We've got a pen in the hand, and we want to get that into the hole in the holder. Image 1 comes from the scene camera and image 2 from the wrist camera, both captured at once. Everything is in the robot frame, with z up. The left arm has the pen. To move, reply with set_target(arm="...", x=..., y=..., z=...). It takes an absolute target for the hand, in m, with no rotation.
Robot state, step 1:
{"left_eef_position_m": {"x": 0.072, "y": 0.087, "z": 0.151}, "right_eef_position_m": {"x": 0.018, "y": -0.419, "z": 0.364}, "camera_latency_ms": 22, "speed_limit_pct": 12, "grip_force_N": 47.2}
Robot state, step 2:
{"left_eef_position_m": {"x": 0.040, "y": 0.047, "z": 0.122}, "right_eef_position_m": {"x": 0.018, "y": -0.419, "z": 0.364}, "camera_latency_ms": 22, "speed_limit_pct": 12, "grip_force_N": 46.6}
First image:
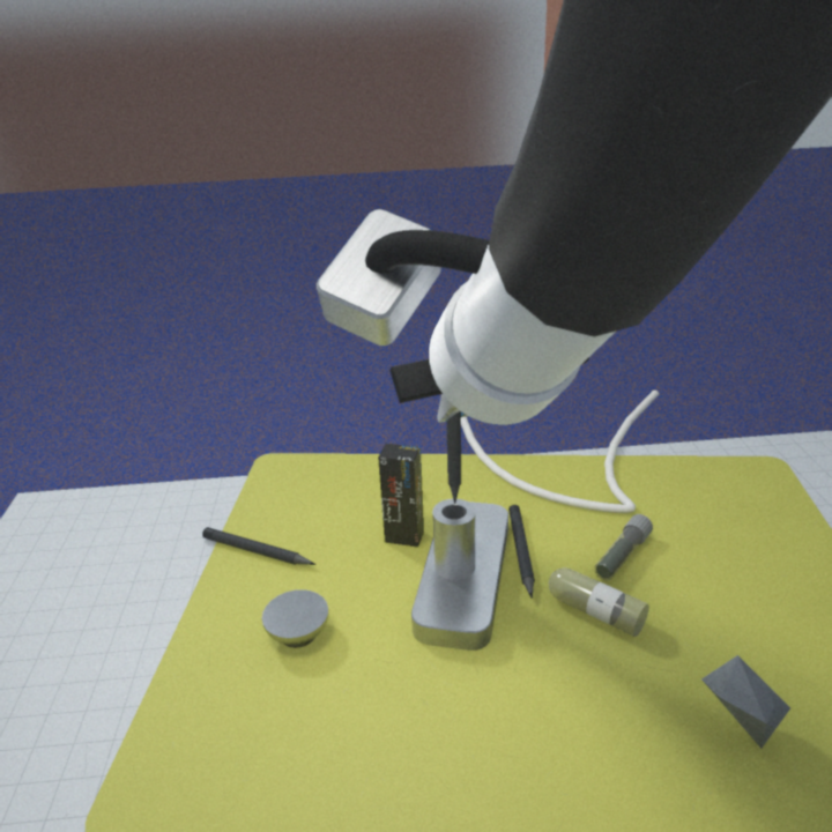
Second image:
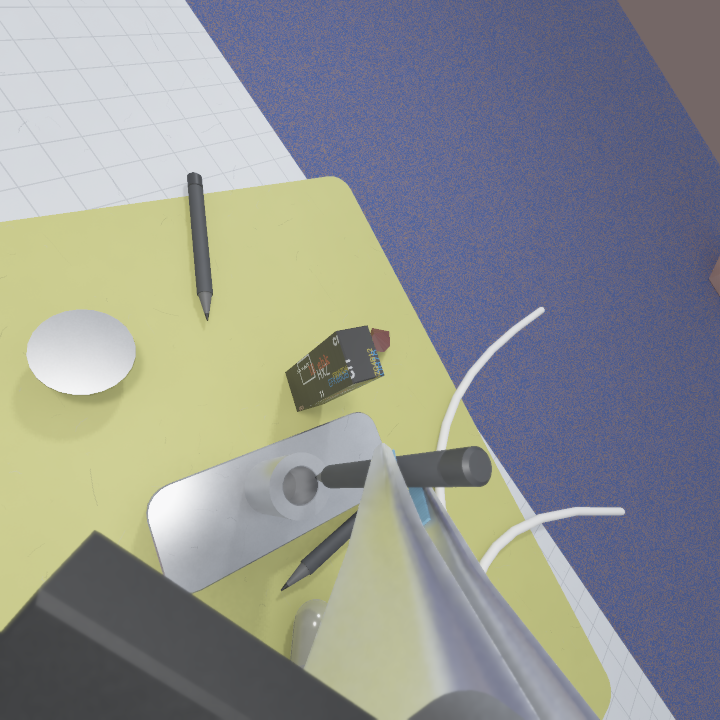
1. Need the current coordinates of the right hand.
{"x": 0.018, "y": -0.419, "z": 0.364}
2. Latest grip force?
46.6 N
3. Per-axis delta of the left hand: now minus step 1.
{"x": -0.032, "y": -0.040, "z": -0.029}
